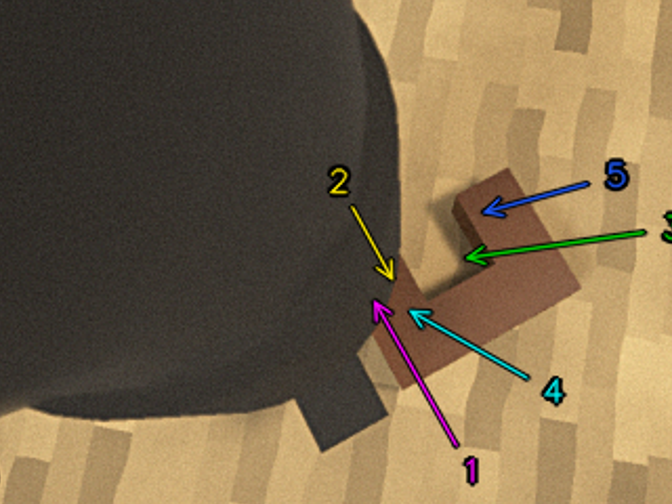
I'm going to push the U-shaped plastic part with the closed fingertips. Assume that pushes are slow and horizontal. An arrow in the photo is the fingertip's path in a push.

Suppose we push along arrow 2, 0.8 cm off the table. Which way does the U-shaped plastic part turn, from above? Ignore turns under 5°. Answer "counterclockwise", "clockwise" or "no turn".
counterclockwise
